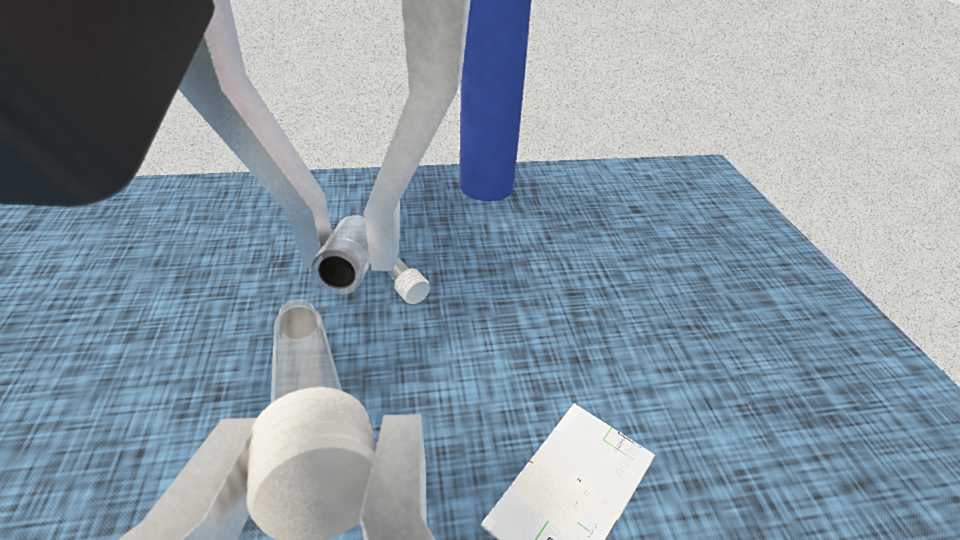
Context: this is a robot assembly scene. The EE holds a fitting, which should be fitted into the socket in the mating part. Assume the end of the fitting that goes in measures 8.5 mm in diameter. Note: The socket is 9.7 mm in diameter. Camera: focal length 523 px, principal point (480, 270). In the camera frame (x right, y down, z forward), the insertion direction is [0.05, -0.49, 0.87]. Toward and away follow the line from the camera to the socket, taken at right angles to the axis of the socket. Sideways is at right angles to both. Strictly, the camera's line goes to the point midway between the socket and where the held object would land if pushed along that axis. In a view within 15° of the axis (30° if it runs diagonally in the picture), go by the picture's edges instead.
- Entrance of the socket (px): (336, 272)
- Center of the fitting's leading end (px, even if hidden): (297, 314)
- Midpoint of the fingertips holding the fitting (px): (326, 441)
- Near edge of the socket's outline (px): (344, 259)
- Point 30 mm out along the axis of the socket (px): (298, 337)
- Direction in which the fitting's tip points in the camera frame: [-0.35, -0.38, 0.85]
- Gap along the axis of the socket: 20 mm
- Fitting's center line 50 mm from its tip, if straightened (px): (187, 488)
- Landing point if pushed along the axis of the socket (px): (322, 274)
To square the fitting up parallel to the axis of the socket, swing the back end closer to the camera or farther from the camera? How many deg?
Farther, 18°
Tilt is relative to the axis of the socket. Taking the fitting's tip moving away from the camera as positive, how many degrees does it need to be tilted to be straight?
-18°
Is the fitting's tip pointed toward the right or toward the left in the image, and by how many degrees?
Toward the left, 16°
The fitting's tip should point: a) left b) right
b
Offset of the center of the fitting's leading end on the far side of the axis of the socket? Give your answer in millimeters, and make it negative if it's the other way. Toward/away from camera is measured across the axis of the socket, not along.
3
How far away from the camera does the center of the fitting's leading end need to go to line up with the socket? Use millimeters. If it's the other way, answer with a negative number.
-3
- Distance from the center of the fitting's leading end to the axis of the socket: 4 mm
